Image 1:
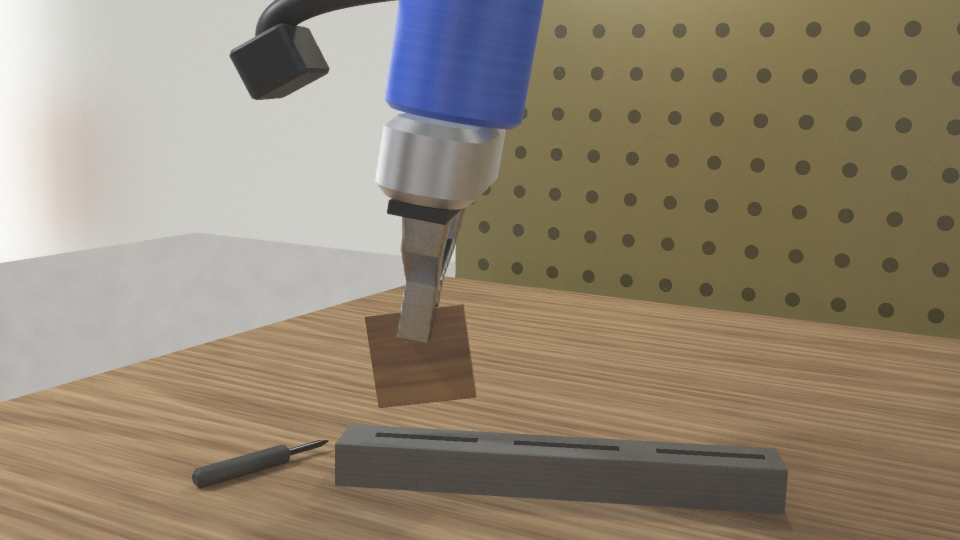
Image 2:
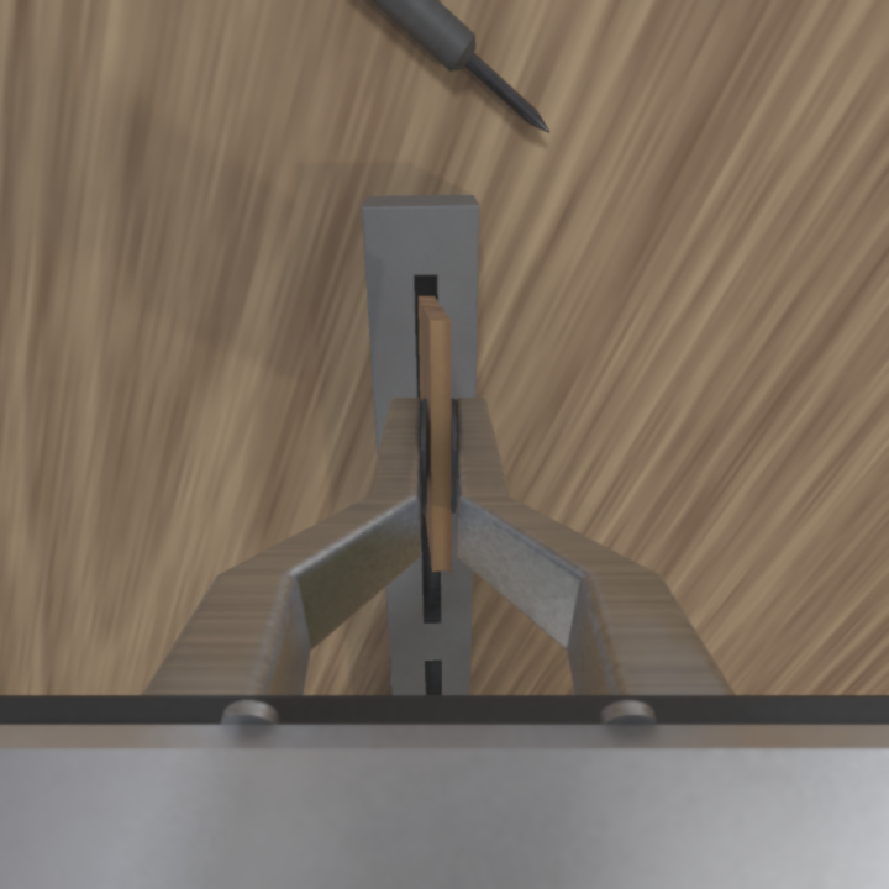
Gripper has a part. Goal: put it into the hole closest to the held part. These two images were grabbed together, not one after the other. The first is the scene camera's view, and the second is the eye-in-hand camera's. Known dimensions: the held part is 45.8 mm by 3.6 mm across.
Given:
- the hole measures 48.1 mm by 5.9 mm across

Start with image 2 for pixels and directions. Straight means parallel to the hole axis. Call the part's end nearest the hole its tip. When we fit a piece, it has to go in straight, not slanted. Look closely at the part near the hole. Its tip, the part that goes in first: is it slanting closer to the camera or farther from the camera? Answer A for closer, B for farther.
B

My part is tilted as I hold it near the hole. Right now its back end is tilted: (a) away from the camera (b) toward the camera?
b

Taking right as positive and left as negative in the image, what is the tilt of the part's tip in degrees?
-3°

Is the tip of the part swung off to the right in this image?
No.
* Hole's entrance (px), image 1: (426, 437)
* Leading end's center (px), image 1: (427, 402)
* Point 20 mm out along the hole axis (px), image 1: (427, 395)
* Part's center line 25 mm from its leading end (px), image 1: (419, 349)
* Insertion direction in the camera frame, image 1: [-0.02, 0.98, 0.17]
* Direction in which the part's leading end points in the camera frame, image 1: [0.14, 0.98, 0.10]
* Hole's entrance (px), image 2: (427, 367)
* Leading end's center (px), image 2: (427, 394)
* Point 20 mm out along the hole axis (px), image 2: (427, 398)
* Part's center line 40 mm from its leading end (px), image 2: (440, 448)
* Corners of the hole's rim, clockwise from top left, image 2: (413, 274), (437, 274), (439, 448), (418, 449)
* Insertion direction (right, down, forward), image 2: [-0.02, -0.47, 0.88]
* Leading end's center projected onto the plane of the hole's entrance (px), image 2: (427, 368)
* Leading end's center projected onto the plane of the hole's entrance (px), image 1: (427, 437)
